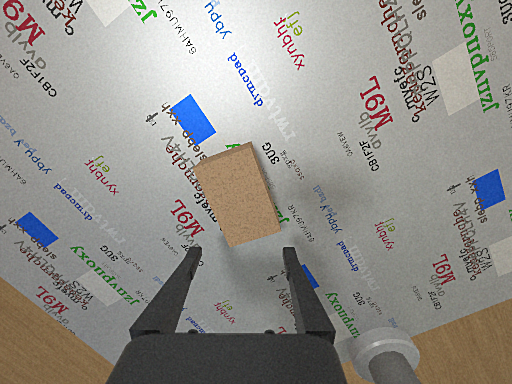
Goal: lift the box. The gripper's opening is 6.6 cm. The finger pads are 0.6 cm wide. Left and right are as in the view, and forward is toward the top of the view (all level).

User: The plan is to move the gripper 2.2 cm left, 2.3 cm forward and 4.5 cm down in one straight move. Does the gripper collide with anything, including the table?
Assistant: Yes
